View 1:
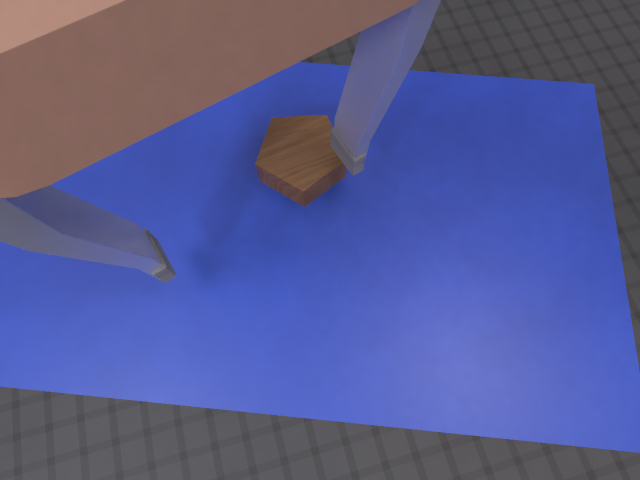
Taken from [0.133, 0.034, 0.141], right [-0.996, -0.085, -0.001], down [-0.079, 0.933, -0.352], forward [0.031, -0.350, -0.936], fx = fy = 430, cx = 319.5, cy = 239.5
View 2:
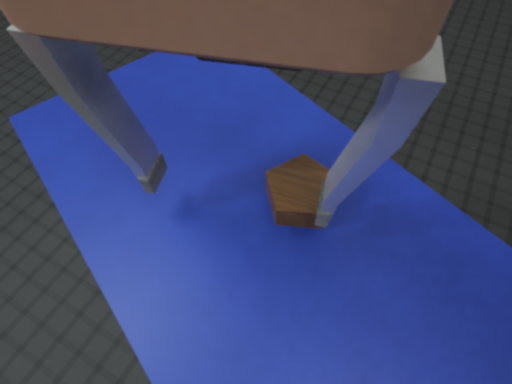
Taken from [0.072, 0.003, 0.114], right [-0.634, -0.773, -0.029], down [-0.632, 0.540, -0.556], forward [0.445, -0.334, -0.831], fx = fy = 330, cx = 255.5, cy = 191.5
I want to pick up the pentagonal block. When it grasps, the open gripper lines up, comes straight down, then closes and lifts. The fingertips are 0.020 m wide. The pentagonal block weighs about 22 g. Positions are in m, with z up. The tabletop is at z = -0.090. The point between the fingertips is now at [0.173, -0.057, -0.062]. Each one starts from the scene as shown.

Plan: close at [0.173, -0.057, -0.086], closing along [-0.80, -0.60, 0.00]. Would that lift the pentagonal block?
No.

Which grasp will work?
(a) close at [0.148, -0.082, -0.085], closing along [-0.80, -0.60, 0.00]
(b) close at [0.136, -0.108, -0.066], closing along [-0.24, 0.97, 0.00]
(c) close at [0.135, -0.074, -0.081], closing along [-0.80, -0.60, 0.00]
(a)

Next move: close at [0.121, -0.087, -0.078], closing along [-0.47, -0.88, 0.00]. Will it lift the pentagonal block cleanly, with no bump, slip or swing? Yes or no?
No

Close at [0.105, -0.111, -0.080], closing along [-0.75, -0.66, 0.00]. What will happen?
A finger hits the pentagonal block on the way in.

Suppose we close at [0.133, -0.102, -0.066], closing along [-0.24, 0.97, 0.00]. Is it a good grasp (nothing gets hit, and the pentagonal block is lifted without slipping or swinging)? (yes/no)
no

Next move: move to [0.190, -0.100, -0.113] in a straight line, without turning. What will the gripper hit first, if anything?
The pentagonal block

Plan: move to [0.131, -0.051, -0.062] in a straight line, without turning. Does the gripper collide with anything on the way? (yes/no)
no
